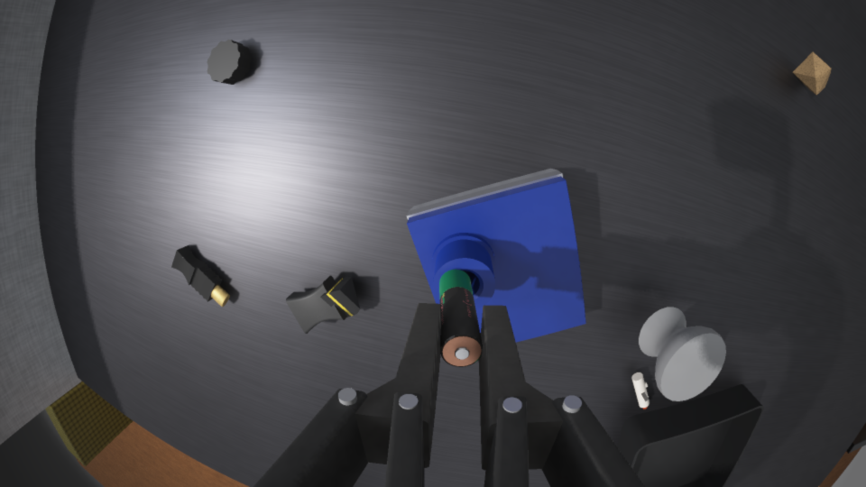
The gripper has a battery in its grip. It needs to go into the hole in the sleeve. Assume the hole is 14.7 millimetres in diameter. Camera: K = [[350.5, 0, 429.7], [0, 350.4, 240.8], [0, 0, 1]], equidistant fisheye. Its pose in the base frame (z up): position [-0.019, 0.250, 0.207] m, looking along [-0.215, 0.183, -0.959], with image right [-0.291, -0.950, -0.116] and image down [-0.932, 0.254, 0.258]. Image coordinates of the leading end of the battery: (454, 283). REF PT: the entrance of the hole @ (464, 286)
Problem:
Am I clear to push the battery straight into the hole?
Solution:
No. Tilt the battery's back end 3° to the left and 2° further from the camera, pivoting on its tip. Move the battery 0.0042 m to the right and 0.0025 m further from the camera. Then guide it straight in.
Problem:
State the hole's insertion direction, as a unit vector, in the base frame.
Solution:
[0.15, 0.00, -0.99]
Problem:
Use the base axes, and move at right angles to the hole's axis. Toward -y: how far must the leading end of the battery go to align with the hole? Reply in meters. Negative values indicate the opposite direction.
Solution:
0.0034
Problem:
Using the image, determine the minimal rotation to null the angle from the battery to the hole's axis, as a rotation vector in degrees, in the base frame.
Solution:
[-4, -1, -1]
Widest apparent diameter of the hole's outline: 32 px
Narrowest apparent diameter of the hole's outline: 27 px
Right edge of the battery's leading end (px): (470, 282)
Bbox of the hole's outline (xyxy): [448, 272, 479, 299]
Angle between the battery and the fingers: 5°
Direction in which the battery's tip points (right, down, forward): [0.02, -0.35, 0.94]
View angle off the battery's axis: 28°
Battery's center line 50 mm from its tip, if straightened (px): (453, 356)
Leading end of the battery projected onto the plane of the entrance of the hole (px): (455, 281)
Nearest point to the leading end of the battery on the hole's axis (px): (464, 287)
